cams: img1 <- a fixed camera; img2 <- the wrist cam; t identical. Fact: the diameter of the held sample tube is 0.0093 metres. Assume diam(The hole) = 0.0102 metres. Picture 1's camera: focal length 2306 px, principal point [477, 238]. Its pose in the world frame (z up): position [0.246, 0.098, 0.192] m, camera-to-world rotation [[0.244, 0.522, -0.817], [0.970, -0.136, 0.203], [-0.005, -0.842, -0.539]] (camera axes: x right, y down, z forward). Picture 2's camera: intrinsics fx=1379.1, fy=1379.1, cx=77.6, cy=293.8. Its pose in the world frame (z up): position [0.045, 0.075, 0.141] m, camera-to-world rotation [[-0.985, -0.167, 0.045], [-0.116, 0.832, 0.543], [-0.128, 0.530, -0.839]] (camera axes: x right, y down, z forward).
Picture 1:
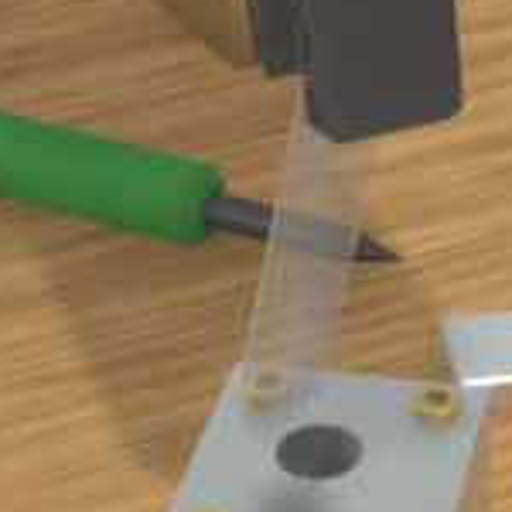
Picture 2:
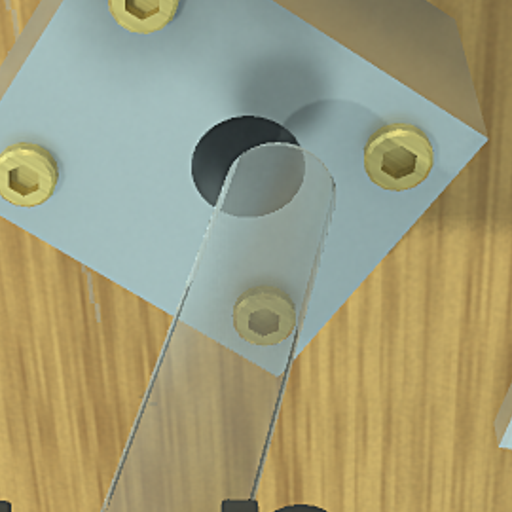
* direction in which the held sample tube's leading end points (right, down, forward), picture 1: [-0.21, 0.76, 0.61]
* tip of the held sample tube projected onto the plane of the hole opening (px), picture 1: [285, 443]
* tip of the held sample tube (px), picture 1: [281, 381]
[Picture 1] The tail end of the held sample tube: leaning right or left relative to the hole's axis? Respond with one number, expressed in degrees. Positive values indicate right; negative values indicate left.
12
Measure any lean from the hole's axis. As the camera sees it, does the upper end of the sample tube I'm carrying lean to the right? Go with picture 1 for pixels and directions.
Yes
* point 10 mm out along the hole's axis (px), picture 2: [244, 221]
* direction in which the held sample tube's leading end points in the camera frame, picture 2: [0.29, -0.64, 0.71]
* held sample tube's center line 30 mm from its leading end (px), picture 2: [199, 443]
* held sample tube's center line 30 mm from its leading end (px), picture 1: [326, 174]
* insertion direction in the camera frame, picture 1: [0.01, 0.84, 0.54]
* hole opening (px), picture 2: [247, 167]
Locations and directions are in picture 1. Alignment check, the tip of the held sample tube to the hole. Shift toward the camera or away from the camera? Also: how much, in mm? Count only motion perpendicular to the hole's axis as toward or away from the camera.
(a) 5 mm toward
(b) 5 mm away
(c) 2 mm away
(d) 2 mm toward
d
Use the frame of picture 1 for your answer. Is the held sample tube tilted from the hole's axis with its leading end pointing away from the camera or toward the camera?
away
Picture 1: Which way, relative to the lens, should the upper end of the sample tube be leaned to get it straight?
Away from the lens
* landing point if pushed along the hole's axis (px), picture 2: [283, 137]
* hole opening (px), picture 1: [319, 451]
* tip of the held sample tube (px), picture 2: [283, 184]
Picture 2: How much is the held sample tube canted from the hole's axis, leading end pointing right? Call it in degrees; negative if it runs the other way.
10
